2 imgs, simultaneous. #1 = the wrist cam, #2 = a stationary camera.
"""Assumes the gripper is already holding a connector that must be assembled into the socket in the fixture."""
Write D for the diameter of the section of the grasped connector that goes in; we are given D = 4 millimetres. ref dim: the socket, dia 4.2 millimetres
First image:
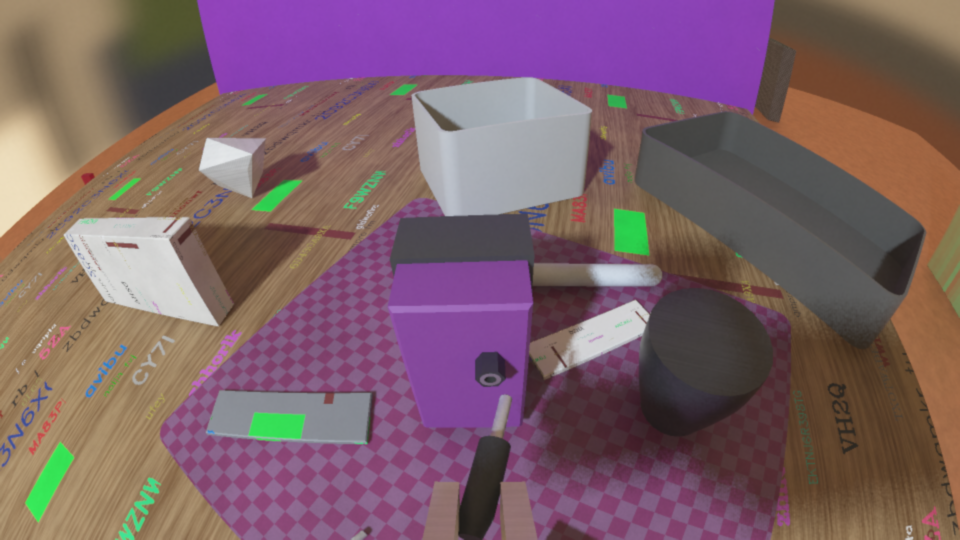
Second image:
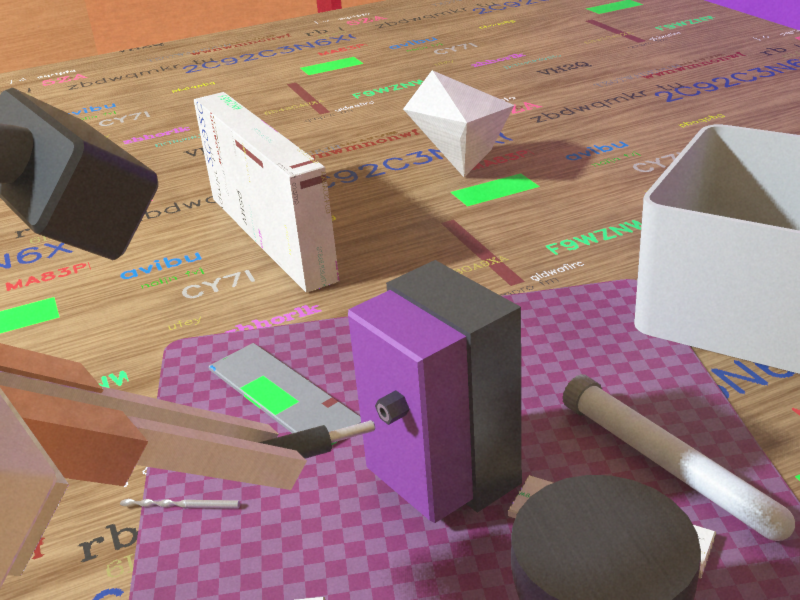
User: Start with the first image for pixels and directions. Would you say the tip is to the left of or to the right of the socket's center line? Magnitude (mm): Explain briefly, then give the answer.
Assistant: Tip at [506, 397], socket at [490, 379]
Gap along the axis ≈ 7.9 mm
Pushed straight in, it lands at [505, 376]
Its miss has a component of 15.3 px to the right
Scale that way ≈ 3.02 px/mm
Offset = 15.3 / 3.02 = 5.1 mm
Final answer: 5.1 mm right

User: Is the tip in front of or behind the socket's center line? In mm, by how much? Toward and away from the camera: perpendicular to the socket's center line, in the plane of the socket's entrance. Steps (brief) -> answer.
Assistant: The first image: tip at [506, 397], socket at [490, 379]
The second image: tip at [373, 425], socket at [383, 412]
Let g be the gap along the axis, d the offset away from the first image's camera, and s the offset to the right in the first image
s ≈ 5.1 mm
In the first image it looks 5.8 mm out along the axis: 0.83 g + 0.55 d - 0.01 s = 5.8
In the second image it looks 2.4 mm across the axis (down is positive): 0.73 d + 0.68 s = 2.4
Solving: g = 8.0 mm, d = -1.5 mm
Final answer: 1.5 mm in front

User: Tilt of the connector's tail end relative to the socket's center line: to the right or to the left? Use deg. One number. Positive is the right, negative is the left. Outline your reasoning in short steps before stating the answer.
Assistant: Tip at [506, 397]
30 mm back along its center line: [485, 479]
If it were straight, that would be at [510, 485]
The difference has a component of 24.1 px to the left
At about 3.6 px/mm, that's 24.1 / 3.6 = 6.7 mm
Its tail end leans asin(6.7 / 30) = 13° that way, so its tip points to the right
Final answer: -13

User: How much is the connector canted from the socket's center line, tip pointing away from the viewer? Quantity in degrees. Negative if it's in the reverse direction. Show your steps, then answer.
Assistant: If it were straight, the connector would be seen about 59° from end-on
It's seen about 54° from end-on
Its tail end leans 59 - 54 = 5° toward the viewer, so its tip points away from the viewer
Final answer: 5

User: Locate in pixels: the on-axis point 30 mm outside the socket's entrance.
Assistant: [491, 462]

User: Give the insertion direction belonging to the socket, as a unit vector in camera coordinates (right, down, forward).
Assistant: [0.00, -0.66, 0.75]

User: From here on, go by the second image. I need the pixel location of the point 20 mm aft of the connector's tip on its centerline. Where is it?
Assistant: [321, 439]

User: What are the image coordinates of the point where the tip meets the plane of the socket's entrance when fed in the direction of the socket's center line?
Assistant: [391, 415]

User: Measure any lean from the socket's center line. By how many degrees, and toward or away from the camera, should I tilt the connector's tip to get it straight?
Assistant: 6 degrees, away from the camera.
